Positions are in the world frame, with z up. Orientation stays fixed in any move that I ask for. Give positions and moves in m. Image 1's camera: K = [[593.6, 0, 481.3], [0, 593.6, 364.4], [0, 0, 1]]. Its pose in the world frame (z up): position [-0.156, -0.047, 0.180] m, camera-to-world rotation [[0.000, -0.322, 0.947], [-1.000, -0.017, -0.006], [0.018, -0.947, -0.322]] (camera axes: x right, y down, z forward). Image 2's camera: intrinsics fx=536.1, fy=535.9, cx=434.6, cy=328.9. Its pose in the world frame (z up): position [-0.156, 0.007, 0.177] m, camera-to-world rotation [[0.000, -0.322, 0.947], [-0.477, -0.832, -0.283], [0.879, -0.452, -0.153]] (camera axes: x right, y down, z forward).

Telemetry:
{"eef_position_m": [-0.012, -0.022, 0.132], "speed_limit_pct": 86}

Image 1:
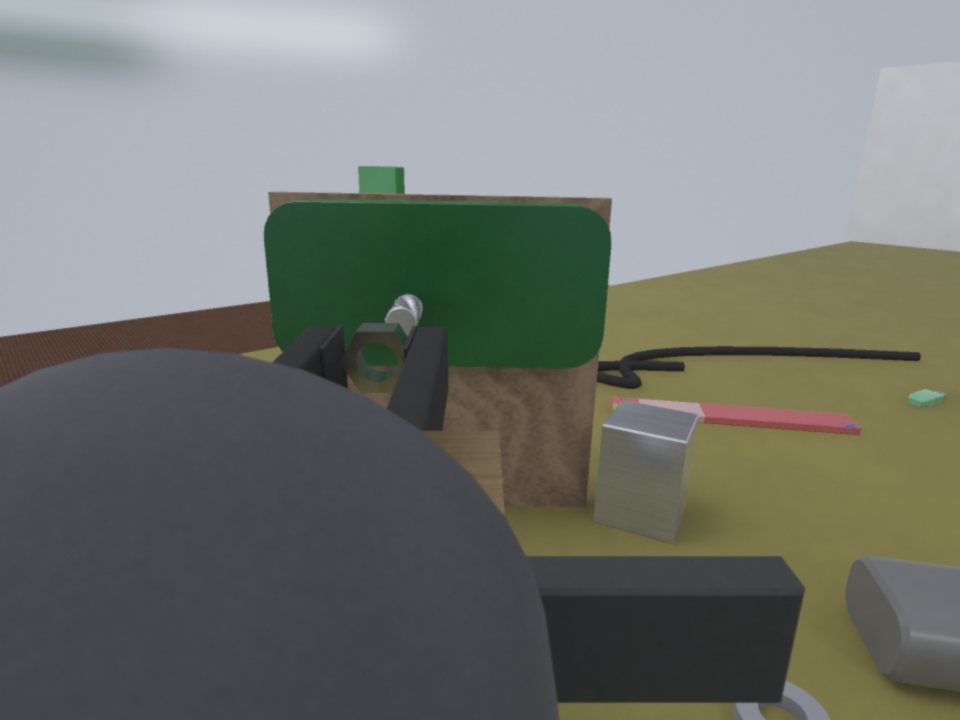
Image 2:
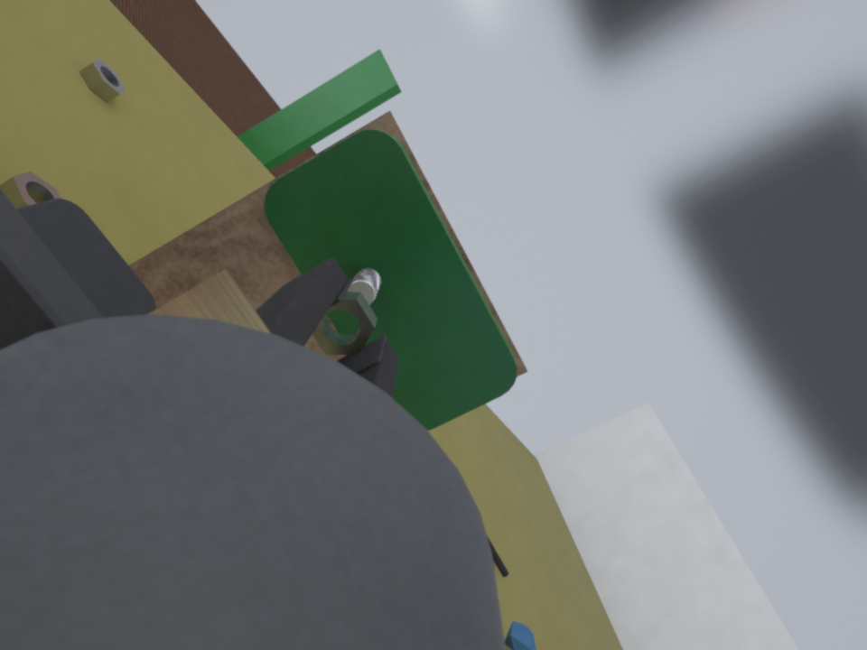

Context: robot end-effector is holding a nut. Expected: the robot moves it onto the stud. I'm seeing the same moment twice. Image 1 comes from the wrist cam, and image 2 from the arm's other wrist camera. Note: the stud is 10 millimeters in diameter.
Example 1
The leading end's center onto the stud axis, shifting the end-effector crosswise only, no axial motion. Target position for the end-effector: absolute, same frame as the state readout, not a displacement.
[-0.012, -0.023, 0.132]
